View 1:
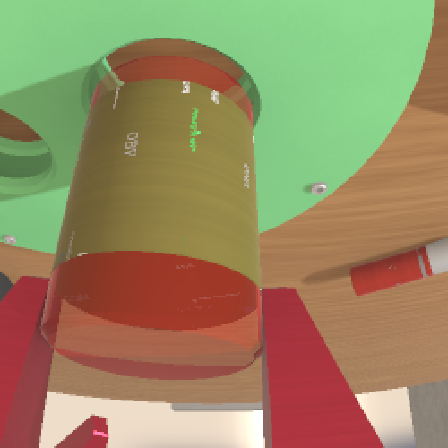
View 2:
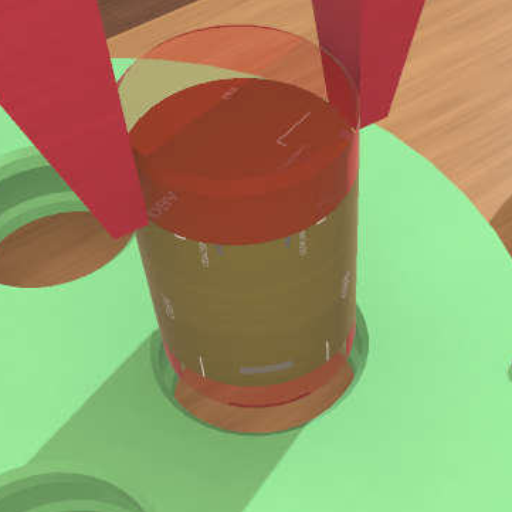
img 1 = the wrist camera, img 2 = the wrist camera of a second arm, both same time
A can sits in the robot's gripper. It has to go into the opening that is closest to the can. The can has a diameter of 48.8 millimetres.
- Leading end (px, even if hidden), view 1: (172, 111)
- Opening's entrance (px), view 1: (170, 108)
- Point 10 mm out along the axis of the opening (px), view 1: (167, 132)
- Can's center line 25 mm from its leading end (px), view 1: (165, 177)
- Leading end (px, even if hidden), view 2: (260, 331)
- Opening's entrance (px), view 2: (260, 341)
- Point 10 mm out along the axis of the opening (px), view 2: (257, 318)
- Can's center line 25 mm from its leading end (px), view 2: (253, 268)
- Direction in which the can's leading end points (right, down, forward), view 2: [-0.03, 0.57, 0.82]
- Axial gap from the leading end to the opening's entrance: 2.5 mm
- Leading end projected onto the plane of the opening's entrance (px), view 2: (260, 337)
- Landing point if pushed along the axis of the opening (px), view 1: (172, 105)
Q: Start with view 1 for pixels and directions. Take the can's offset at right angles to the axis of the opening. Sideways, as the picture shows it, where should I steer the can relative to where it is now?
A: Further left
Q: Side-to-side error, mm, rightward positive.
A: 0.7 mm
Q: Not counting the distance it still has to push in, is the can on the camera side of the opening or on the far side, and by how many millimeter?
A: On the camera side, 1.3 mm.
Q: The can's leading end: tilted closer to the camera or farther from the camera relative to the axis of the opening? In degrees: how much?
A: 0.0°
